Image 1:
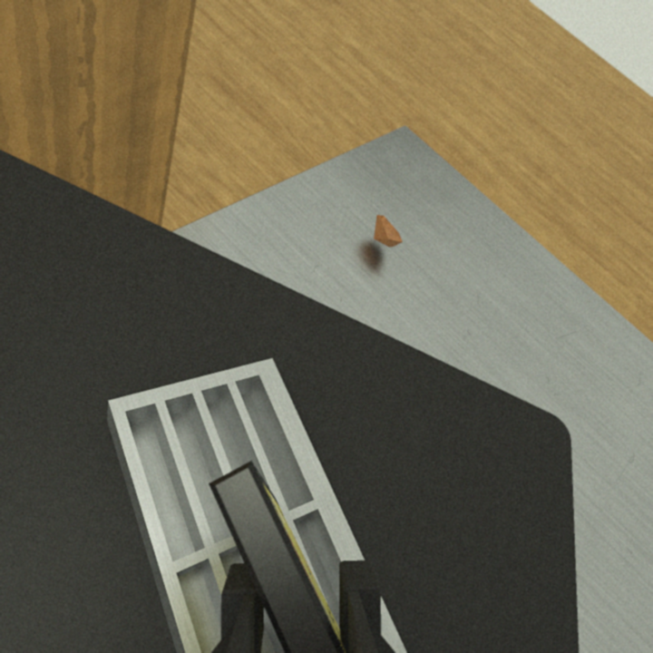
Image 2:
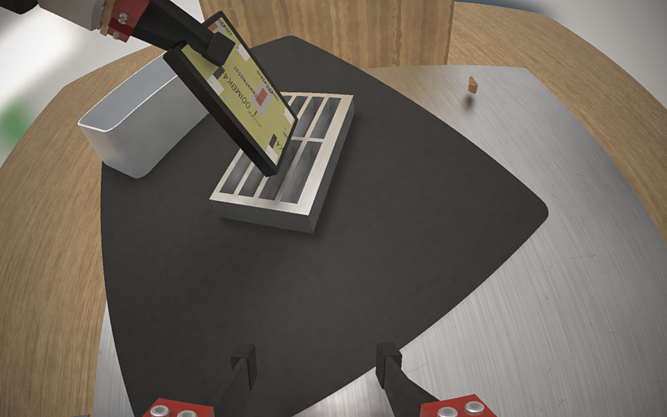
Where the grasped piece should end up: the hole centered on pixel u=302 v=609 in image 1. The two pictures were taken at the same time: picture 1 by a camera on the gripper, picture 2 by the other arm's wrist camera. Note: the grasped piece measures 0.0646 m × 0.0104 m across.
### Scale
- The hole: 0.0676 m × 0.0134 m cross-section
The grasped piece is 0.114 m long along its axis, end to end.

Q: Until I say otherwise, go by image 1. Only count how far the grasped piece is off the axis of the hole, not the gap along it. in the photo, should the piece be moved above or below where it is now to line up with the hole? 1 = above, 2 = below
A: 2
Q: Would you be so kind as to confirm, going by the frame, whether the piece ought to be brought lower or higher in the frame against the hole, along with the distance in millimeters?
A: Lower, 11.4 mm
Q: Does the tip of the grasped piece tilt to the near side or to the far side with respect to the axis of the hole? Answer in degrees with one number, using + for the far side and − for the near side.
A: 21
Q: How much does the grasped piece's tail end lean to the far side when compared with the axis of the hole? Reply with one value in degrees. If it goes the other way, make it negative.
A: -21
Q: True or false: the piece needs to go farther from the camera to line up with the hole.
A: True
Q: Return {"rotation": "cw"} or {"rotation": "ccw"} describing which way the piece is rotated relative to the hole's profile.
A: {"rotation": "ccw"}
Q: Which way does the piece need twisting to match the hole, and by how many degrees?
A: Clockwise, 4°
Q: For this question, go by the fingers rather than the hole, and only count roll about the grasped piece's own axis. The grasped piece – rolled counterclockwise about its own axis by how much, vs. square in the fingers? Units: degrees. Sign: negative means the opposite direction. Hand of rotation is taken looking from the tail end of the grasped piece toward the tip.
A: 28
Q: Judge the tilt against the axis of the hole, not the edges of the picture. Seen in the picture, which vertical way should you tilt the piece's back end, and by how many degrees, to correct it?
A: Up, 5°
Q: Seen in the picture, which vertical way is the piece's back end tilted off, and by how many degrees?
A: Down, 5°
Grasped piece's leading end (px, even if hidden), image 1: (299, 577)
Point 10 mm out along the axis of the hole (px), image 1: (310, 606)
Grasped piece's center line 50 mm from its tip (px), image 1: (299, 588)
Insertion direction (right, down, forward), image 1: [-0.35, 0.53, 0.77]
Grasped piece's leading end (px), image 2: (284, 147)
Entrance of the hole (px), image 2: (281, 166)
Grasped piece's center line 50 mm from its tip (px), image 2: (247, 99)
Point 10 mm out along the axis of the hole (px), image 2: (279, 157)
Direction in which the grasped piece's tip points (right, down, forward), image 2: [0.45, 0.56, 0.70]
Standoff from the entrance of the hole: 11.0 mm
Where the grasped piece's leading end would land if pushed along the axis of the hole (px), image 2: (286, 157)
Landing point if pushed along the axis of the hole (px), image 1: (291, 581)
